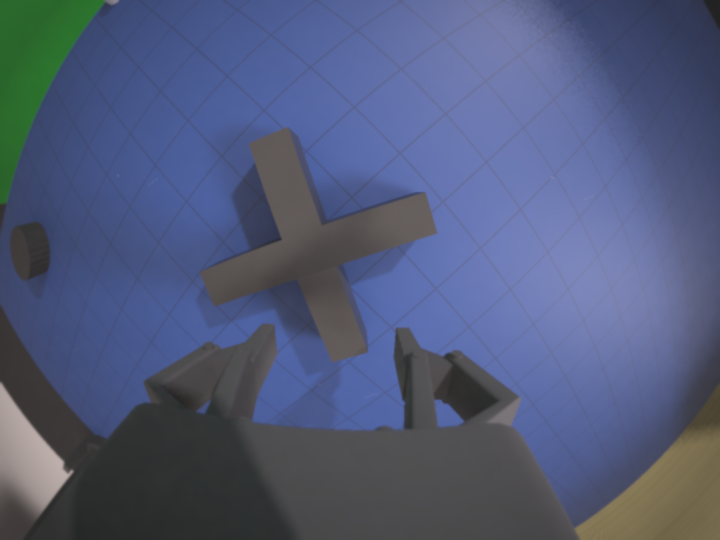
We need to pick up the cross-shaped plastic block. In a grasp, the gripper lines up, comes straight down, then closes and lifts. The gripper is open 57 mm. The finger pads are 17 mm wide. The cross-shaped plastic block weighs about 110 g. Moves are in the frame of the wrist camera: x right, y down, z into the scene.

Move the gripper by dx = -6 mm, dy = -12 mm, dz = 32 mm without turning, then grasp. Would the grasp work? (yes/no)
yes
